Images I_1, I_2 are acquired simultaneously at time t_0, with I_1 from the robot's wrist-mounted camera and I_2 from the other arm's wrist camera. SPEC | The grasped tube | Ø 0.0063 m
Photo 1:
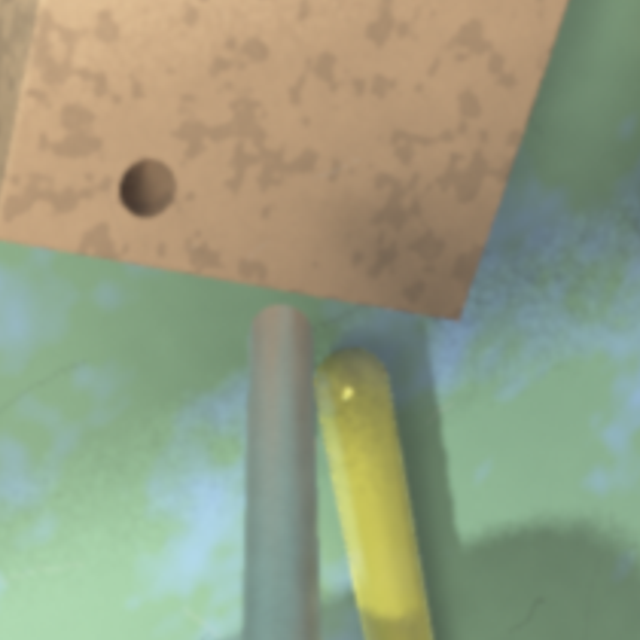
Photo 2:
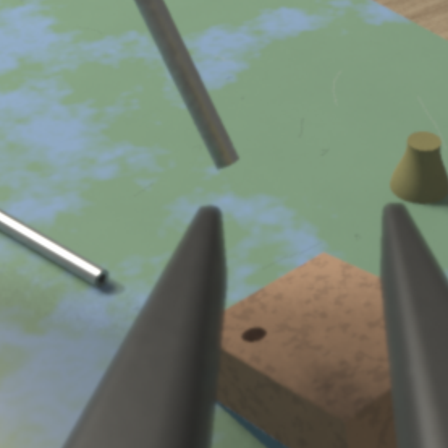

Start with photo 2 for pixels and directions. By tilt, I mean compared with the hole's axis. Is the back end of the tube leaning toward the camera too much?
No

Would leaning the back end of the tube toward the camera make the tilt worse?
No

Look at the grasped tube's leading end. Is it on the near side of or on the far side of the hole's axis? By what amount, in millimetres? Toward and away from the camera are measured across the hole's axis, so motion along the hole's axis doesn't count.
2.4 mm to the far side

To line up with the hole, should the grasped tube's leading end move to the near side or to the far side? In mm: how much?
2.4 mm to the near side

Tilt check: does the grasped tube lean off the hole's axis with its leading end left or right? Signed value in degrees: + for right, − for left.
14
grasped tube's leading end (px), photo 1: (281, 335)
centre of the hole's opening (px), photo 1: (147, 188)
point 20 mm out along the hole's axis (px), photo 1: (195, 252)
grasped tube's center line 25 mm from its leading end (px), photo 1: (281, 459)
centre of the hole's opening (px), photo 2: (254, 334)
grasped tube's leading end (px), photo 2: (228, 163)
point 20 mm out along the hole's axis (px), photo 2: (241, 272)
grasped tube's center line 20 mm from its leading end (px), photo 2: (192, 89)
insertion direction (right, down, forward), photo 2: [0.12, 0.83, 0.54]
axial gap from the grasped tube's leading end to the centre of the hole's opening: 50.0 mm
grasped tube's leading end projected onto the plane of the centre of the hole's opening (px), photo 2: (260, 328)
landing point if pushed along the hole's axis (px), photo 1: (147, 161)
